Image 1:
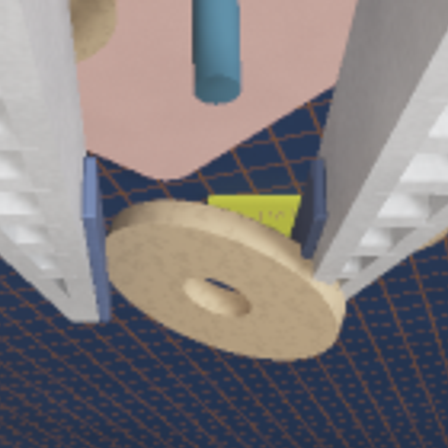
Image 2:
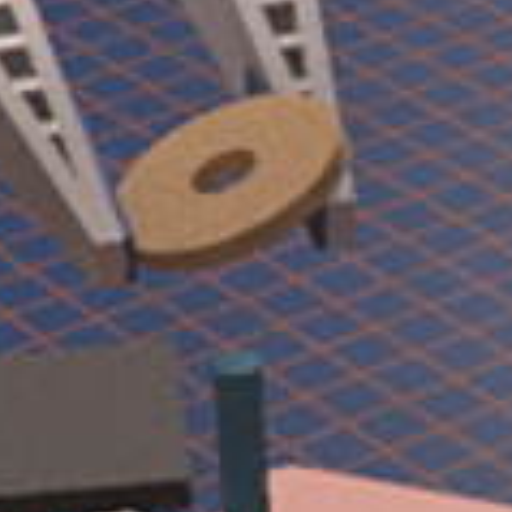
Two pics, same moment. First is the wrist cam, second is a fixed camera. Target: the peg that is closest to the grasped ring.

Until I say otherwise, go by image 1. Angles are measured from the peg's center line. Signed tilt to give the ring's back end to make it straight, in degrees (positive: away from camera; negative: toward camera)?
+2°

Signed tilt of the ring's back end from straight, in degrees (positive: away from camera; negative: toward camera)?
-2°

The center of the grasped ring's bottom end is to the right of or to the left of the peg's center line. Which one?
right

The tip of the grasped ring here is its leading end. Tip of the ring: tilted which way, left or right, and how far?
20° to the right

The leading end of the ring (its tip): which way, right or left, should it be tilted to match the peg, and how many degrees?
Left, 20°

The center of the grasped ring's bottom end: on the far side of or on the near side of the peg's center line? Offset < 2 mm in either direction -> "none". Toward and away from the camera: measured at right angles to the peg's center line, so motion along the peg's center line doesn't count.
far side

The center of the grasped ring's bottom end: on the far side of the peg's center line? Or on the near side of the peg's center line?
far side
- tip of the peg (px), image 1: [217, 90]
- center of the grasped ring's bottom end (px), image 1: [226, 273]
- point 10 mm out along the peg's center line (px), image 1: [218, 149]
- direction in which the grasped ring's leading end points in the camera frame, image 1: [0.34, -0.89, 0.32]
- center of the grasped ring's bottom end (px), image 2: [234, 193]
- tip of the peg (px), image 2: [236, 362]
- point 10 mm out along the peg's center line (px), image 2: [232, 302]
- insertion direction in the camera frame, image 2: [0.09, 0.87, 0.49]
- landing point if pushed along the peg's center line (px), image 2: [246, 369]
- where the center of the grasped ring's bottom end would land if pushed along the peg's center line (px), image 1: [222, 100]

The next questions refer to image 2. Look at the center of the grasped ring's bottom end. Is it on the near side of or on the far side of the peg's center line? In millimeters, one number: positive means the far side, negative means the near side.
-2.3
